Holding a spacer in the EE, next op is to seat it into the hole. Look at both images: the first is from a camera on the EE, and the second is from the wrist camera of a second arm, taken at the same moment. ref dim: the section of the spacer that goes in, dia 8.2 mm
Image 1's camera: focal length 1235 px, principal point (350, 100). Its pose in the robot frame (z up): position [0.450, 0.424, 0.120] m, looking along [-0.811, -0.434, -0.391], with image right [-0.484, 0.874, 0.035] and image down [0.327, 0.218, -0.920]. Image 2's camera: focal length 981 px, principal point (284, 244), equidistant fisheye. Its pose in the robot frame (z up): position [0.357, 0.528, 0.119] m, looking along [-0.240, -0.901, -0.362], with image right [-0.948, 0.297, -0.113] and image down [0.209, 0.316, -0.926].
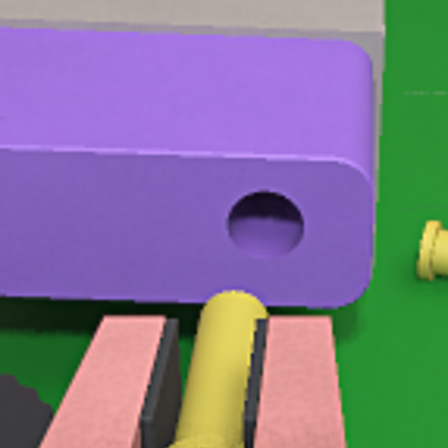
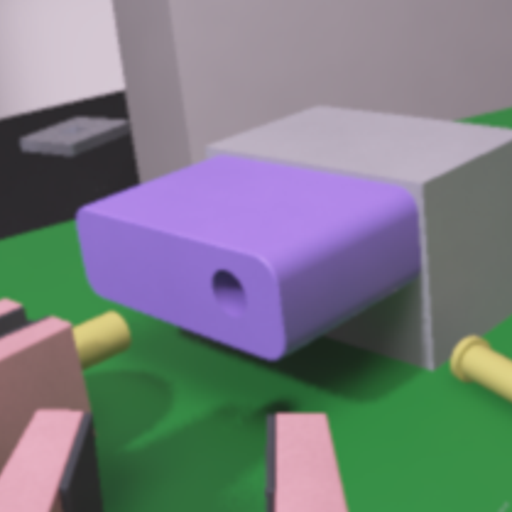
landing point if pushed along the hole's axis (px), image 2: (222, 280)

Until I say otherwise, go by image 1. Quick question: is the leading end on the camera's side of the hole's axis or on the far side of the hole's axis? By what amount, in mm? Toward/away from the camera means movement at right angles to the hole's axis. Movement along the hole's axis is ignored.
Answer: camera's side, 2 mm

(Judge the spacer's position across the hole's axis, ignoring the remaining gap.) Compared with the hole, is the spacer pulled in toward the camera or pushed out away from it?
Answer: Pulled in

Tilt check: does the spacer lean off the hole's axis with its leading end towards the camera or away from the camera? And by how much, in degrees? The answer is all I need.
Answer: away, 2 deg
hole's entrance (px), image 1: (265, 225)
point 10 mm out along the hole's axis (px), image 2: (193, 310)
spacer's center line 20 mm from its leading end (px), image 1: (217, 424)
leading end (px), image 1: (234, 321)
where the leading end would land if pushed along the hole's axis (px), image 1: (254, 209)
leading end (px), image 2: (117, 331)
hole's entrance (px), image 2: (229, 293)
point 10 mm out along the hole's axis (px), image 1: (259, 262)

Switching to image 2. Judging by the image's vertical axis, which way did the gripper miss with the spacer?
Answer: Up

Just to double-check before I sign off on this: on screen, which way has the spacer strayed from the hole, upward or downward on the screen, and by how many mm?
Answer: Upward, 3 mm
